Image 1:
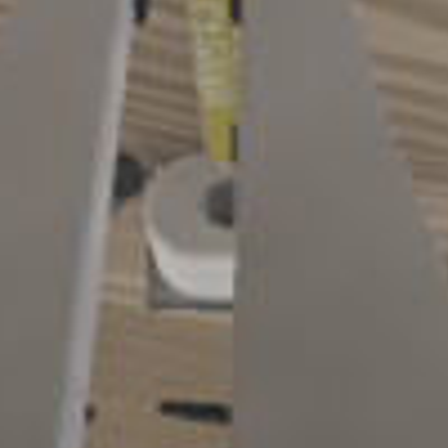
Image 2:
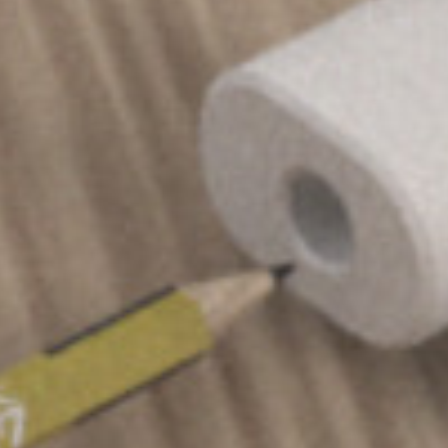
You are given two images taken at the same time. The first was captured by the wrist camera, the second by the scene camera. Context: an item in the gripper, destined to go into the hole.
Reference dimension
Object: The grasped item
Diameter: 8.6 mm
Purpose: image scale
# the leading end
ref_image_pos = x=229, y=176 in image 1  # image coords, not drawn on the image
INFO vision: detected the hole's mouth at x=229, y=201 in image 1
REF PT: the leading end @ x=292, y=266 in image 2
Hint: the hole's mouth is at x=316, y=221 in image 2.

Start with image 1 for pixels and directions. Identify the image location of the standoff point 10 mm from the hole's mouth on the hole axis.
x=227, y=182
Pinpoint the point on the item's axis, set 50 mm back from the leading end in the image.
x=220, y=54
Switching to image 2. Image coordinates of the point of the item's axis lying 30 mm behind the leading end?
x=68, y=383
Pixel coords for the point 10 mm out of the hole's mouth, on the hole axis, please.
x=242, y=259
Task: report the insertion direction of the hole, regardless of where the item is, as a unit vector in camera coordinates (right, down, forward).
[0.80, -0.44, 0.42]
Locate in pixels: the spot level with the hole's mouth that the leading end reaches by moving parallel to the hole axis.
x=313, y=255
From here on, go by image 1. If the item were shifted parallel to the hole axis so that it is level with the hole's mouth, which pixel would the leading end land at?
x=229, y=181
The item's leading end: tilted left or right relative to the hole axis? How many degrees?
0 degrees
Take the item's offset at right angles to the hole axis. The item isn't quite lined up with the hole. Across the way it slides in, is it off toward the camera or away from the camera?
away
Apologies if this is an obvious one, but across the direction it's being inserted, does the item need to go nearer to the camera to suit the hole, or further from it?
nearer
